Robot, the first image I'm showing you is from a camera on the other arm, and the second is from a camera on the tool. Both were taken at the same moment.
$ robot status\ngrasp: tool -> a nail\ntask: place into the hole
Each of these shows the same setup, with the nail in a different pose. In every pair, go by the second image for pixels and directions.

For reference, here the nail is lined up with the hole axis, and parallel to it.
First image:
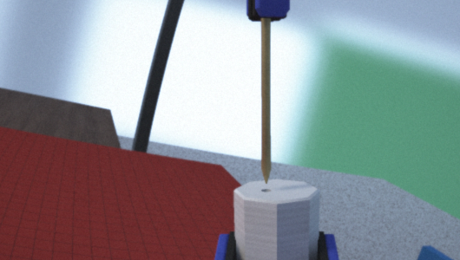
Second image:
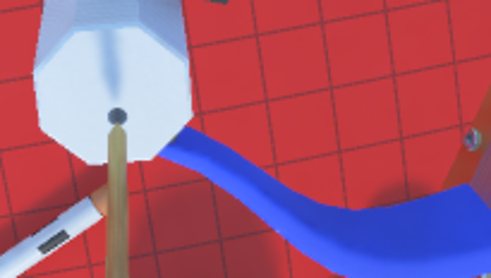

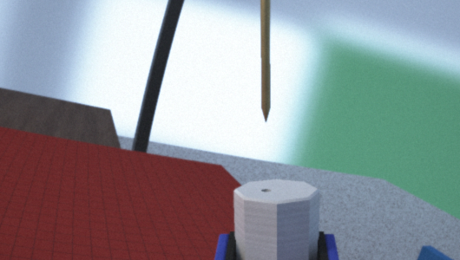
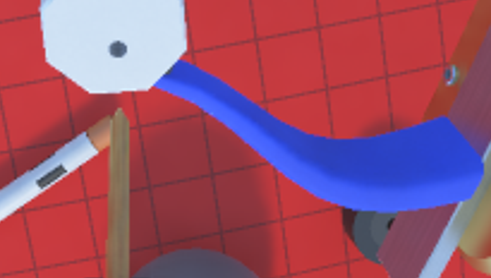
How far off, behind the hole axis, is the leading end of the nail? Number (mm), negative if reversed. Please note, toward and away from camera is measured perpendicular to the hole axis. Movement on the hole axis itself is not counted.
0.1
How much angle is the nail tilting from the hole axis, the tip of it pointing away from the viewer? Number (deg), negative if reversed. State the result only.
0.0
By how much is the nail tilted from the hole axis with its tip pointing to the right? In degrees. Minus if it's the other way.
0.9
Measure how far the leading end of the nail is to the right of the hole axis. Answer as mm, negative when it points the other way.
0.1
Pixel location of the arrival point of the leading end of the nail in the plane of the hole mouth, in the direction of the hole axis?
[118, 49]

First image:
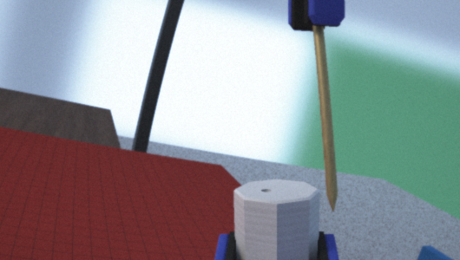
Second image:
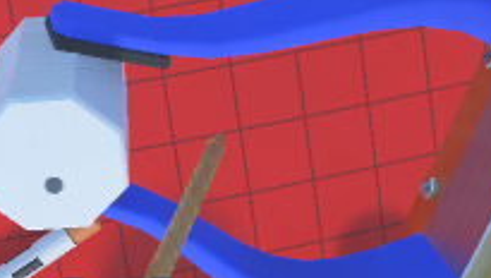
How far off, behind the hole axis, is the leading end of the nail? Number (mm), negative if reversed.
-8.7
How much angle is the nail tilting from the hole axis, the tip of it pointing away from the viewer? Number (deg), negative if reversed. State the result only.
1.7
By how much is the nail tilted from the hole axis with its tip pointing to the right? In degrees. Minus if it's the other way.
15.8
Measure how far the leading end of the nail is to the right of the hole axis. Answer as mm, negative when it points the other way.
26.0
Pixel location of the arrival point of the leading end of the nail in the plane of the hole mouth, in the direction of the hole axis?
[221, 131]

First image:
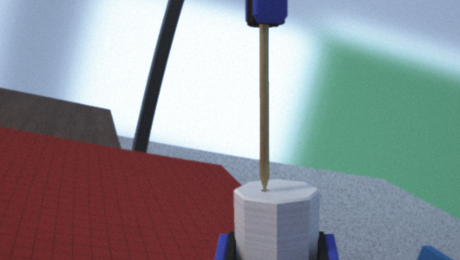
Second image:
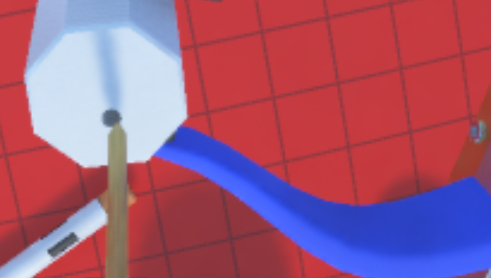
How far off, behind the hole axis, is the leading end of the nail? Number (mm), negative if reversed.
0.7
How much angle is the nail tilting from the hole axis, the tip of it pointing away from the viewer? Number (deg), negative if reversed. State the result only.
0.0
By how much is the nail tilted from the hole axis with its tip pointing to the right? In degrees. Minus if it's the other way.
0.0
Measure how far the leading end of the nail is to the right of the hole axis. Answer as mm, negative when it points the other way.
0.9
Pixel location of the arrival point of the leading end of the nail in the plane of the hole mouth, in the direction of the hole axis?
[117, 122]
